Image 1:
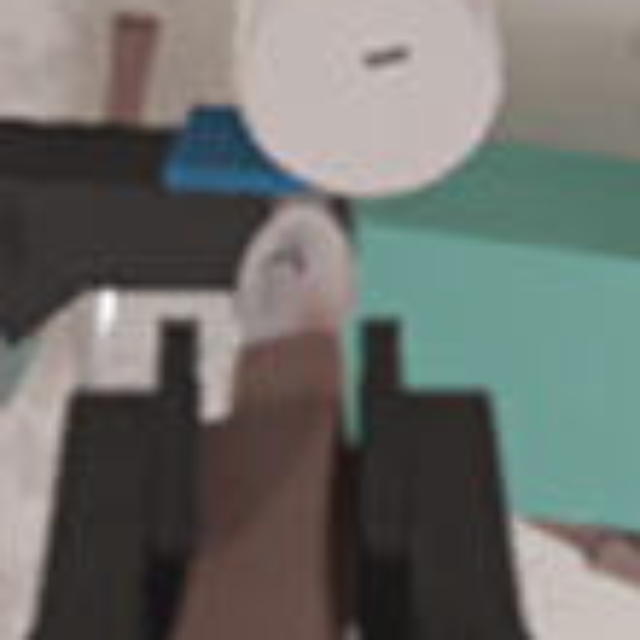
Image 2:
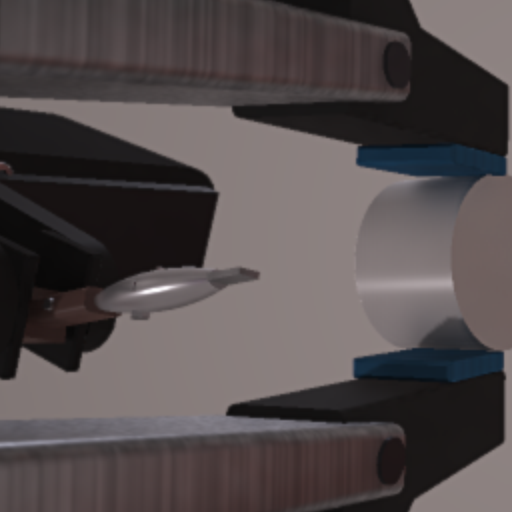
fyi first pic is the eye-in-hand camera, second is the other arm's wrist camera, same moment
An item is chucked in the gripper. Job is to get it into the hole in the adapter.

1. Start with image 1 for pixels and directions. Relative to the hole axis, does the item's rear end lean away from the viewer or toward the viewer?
Toward
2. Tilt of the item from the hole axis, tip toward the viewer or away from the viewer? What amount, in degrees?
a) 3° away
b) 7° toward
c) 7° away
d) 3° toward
c
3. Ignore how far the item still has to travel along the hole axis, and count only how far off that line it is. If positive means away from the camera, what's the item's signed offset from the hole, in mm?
+0.7 mm
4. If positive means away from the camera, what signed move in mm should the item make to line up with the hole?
-0.7 mm
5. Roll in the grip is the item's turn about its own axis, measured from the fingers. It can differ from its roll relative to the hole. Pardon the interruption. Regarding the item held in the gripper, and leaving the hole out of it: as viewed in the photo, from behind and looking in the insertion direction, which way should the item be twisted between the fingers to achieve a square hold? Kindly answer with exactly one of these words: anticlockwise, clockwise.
clockwise
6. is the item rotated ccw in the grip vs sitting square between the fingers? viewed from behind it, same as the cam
yes
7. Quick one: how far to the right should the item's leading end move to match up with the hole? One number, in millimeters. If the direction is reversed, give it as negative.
7.6
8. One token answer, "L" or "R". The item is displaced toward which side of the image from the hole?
L
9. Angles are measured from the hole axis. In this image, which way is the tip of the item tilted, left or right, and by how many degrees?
Right, 2 degrees
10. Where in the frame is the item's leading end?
(303, 196)
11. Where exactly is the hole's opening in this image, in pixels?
(387, 57)
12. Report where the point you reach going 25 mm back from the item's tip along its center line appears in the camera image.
(293, 330)
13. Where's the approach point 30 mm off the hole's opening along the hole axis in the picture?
(407, 221)
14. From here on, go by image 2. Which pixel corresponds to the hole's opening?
(414, 277)
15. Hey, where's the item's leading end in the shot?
(249, 273)
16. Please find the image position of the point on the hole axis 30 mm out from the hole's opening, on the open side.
(257, 281)
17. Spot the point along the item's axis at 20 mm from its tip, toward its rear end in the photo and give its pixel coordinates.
(151, 292)
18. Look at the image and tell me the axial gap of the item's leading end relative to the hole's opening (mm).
23.5 mm
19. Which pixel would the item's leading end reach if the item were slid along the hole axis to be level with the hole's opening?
(378, 269)
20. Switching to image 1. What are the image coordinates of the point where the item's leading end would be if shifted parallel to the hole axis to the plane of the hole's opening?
(300, 71)
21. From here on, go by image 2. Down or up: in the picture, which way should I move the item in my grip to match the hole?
down
